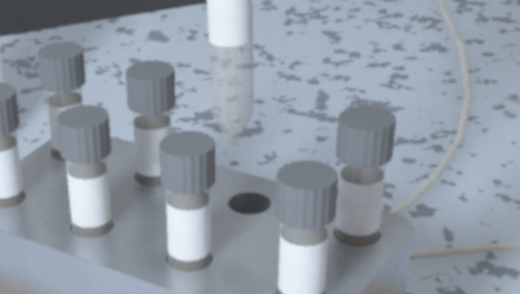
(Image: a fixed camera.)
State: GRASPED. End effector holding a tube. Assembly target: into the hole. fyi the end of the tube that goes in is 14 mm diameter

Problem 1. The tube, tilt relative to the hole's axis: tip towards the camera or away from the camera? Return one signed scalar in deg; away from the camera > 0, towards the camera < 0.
1
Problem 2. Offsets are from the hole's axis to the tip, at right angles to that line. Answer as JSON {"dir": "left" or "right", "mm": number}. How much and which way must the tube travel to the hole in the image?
{"dir": "right", "mm": 5.7}
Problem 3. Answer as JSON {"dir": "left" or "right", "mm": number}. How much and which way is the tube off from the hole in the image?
{"dir": "left", "mm": 5.7}
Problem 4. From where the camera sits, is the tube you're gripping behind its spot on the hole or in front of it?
In front
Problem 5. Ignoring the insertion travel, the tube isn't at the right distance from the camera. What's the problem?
It's too close to the camera.
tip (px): (233, 142)
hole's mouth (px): (249, 203)
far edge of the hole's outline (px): (249, 192)
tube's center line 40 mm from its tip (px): (230, 34)
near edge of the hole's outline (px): (249, 214)
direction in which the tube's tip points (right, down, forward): [0.14, 0.81, 0.57]
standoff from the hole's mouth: 26.4 mm
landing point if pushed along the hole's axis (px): (233, 207)
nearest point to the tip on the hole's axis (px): (250, 138)
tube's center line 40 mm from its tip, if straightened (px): (234, 33)
